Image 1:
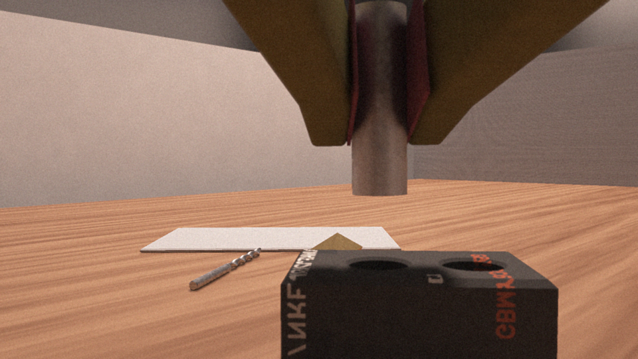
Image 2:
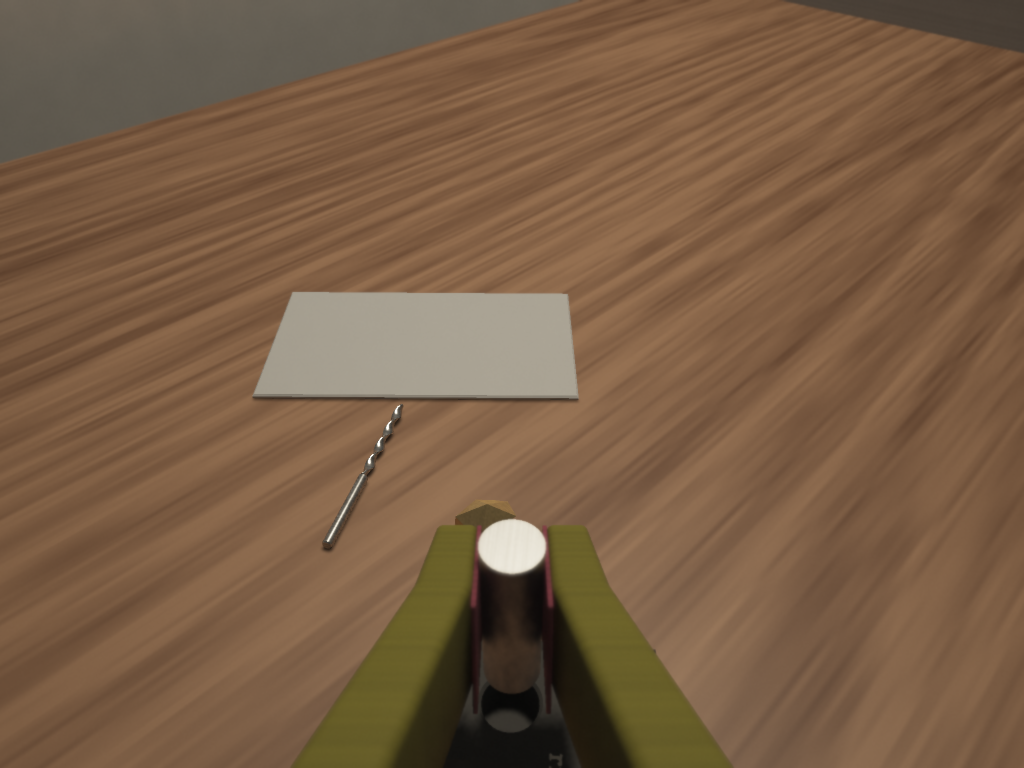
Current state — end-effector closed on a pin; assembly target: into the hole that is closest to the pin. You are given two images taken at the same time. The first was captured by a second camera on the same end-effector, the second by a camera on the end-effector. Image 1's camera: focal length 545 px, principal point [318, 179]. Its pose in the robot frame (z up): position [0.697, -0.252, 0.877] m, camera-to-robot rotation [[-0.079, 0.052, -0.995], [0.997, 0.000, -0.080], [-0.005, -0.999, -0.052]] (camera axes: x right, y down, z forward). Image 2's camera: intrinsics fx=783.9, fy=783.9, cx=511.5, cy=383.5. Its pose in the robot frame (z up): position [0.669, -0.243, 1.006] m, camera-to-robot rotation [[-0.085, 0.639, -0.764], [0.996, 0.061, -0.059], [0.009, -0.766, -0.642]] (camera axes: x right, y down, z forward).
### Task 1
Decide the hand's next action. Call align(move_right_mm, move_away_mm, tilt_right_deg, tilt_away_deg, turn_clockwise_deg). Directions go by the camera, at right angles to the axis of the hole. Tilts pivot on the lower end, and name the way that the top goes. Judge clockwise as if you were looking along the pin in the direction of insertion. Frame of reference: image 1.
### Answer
align(-0.2, 0.2, 1, 0, 0)
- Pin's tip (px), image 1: [379, 194]
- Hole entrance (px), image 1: [378, 262]
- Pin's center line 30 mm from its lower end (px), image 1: [378, 41]
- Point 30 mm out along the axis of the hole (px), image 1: [378, 112]
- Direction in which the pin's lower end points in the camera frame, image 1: [0.01, 1.00, 0.05]
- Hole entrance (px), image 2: [510, 702]
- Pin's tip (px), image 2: [512, 666]
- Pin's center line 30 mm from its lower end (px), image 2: [512, 570]
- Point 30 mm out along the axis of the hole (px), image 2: [511, 617]
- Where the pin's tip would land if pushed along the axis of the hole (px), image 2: [511, 703]
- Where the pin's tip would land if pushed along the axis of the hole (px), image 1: [379, 263]
